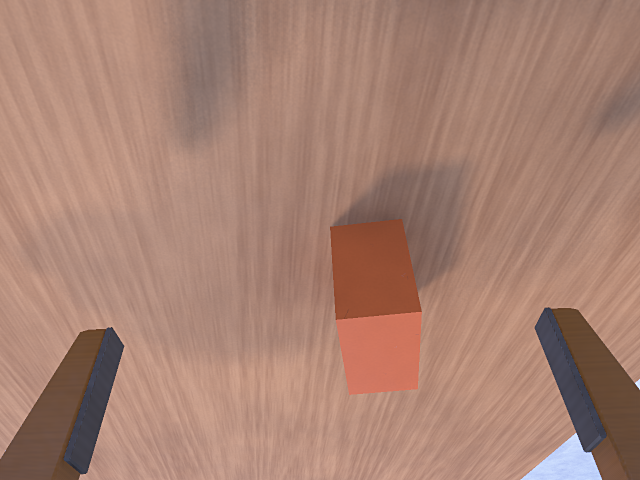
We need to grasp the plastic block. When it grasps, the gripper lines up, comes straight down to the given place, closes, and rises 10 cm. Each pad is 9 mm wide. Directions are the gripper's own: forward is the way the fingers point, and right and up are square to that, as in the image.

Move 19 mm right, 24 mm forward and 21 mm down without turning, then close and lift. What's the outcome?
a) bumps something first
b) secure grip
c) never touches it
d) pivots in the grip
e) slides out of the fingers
b

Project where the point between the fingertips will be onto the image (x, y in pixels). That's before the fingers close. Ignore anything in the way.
(385, 296)

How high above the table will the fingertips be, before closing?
22 mm

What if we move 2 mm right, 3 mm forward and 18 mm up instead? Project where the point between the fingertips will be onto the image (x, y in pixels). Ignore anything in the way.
(333, 274)
